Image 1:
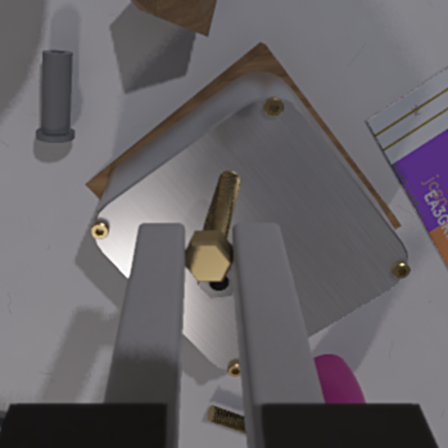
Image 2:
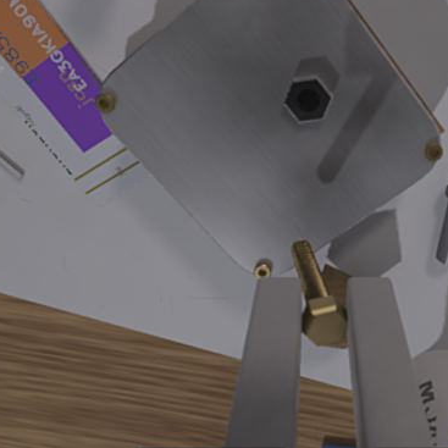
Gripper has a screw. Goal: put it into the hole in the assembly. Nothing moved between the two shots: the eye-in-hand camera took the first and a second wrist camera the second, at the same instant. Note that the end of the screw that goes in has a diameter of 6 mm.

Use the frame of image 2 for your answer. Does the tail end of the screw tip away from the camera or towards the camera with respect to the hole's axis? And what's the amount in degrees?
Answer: 1° towards
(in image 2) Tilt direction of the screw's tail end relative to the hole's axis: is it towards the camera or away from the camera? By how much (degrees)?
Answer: 1° towards
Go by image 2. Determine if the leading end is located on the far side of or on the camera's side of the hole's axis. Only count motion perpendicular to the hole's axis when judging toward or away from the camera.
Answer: Far side
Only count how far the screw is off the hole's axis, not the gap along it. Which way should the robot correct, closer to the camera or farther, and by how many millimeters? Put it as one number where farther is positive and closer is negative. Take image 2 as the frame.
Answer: -40 mm
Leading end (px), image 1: (229, 180)
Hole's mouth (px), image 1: (218, 282)
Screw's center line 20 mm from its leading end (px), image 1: (218, 221)
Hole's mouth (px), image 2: (308, 100)
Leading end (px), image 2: (301, 248)
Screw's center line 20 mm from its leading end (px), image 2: (313, 287)
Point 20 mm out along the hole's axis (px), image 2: (307, 119)
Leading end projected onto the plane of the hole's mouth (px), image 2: (301, 232)
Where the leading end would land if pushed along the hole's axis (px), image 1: (228, 164)
